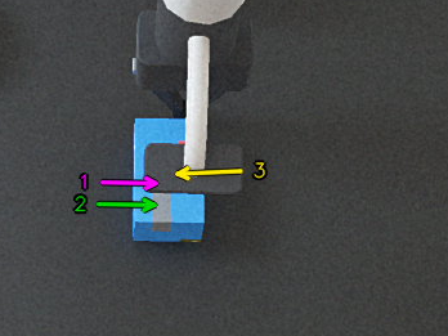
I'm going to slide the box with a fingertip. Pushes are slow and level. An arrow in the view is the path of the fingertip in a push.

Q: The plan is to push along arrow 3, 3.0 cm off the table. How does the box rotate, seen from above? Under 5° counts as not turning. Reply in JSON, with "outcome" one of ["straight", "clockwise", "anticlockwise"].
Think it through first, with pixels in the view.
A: The push goes from [240, 171] to [177, 173].
In the view, it goes mostly left.
The center of mass is at [167, 179]. Projected to the push's height, it's at [168, 173].
The push's line passes through the center of mass.
Pushing left, through the center of mass, slides it with almost no turn.
Answer: {"outcome": "straight"}
